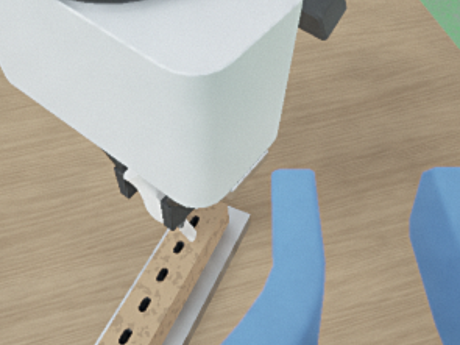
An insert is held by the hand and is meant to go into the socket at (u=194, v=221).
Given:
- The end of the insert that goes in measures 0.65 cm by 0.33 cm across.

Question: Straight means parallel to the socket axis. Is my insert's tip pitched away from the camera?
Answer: No.

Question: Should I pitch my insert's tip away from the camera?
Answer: Yes.

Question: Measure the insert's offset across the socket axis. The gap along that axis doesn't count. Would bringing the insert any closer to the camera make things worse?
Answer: Yes

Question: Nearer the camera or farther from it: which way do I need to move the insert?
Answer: Farther from it.

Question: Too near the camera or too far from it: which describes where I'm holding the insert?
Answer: Too near the camera.

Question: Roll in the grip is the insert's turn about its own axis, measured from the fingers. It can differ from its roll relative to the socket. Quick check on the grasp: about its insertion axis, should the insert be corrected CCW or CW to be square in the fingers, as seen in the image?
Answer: CW

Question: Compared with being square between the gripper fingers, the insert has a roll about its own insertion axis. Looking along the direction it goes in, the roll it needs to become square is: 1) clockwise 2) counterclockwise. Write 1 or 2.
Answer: 1

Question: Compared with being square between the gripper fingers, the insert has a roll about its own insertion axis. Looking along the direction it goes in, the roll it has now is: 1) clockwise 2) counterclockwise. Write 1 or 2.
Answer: 2

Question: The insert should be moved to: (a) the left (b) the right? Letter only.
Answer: b

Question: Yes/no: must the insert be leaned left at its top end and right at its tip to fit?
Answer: no

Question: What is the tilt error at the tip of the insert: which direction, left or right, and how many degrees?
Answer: Right, 19.7°
